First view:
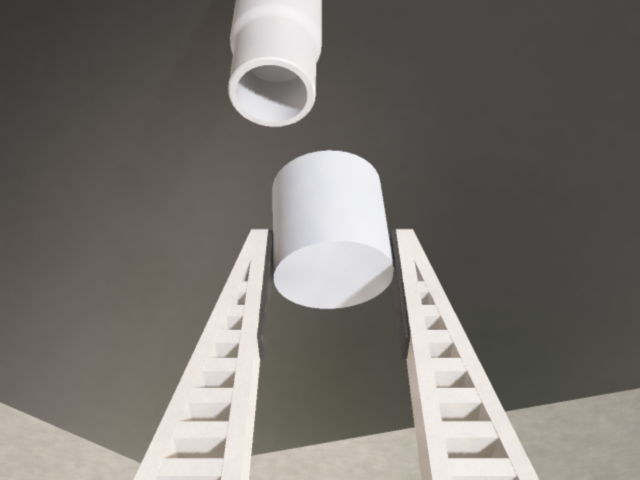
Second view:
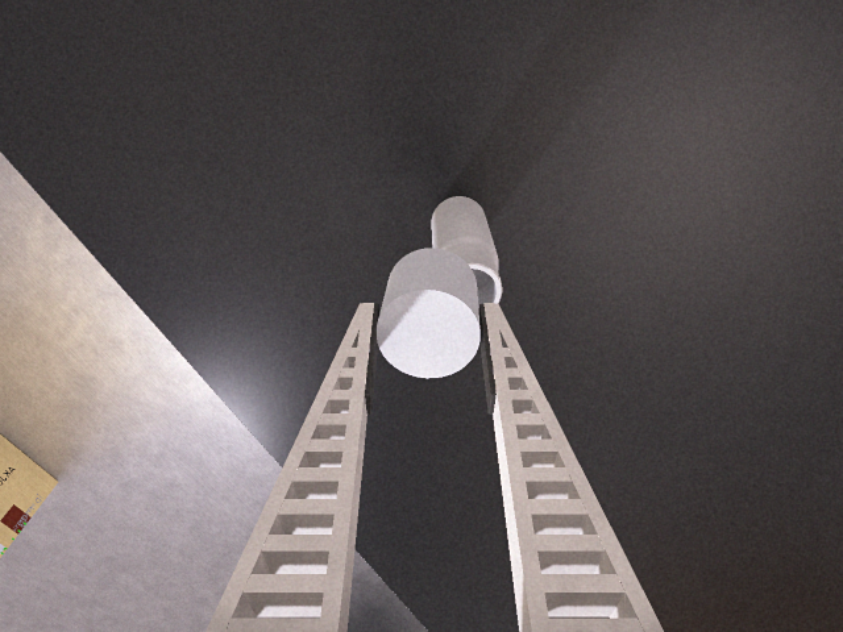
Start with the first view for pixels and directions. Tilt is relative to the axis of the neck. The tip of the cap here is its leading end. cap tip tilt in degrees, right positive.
-3.5

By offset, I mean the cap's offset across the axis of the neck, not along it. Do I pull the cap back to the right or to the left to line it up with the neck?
left

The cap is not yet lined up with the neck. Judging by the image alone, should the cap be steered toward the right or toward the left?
Toward the left

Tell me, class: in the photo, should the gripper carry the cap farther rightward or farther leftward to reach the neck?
It should carry it farther leftward.

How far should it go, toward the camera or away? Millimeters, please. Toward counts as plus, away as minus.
+12.7 mm
